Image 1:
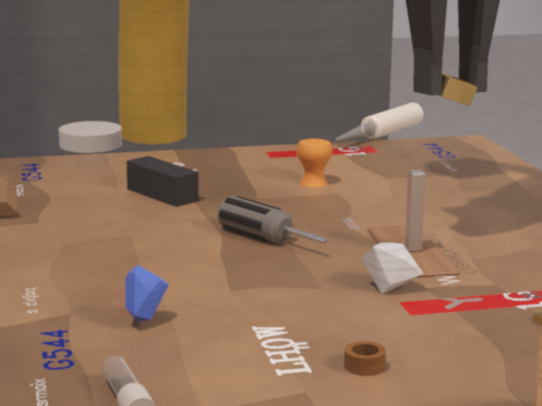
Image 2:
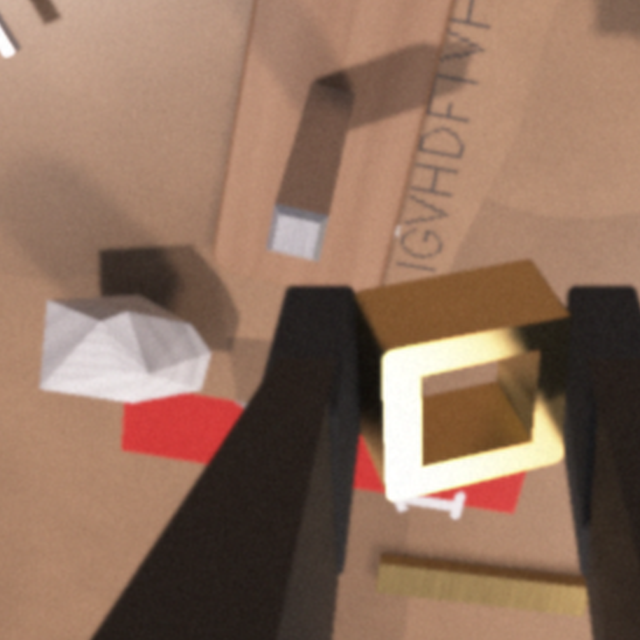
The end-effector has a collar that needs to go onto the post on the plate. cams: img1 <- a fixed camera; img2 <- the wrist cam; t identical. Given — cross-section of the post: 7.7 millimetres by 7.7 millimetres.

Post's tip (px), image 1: [416, 171]
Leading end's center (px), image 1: [446, 97]
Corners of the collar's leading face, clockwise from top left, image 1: [423, 87], [451, 96], [470, 106], [442, 97]
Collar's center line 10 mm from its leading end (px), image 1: [453, 80]
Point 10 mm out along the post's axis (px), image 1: [417, 153]
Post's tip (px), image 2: [296, 236]
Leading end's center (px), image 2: [444, 347]
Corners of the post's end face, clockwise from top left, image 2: [279, 214], [320, 223], [312, 258], [272, 249]
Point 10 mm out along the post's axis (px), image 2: [286, 272]
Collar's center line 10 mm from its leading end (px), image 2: [475, 403]
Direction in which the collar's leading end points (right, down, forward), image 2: [-0.33, -0.58, 0.74]
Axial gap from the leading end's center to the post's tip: 38.7 mm
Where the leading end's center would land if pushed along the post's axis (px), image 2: [451, 189]
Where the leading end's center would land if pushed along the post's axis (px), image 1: [443, 164]
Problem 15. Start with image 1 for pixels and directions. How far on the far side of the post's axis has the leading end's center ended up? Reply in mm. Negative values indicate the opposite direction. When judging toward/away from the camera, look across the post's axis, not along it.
18.0
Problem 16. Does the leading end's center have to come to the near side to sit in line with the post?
Yes
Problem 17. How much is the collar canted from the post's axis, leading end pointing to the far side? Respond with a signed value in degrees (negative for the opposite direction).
-8
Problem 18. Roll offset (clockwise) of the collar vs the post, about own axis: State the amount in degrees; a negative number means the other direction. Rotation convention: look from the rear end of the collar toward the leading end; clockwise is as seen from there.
-14
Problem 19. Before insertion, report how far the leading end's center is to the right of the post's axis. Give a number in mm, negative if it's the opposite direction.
14.3
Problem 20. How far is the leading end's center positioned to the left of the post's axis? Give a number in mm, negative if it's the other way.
-14.3
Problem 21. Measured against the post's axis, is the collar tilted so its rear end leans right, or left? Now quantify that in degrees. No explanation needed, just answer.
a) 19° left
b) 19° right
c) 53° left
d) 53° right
b
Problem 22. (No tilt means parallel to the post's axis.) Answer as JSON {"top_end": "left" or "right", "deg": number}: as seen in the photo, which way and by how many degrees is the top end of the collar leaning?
{"top_end": "right", "deg": 19}
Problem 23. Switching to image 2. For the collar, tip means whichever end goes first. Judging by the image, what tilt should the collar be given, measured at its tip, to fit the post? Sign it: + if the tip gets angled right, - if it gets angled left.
21°
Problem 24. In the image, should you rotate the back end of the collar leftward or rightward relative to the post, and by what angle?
Leftward, 21°
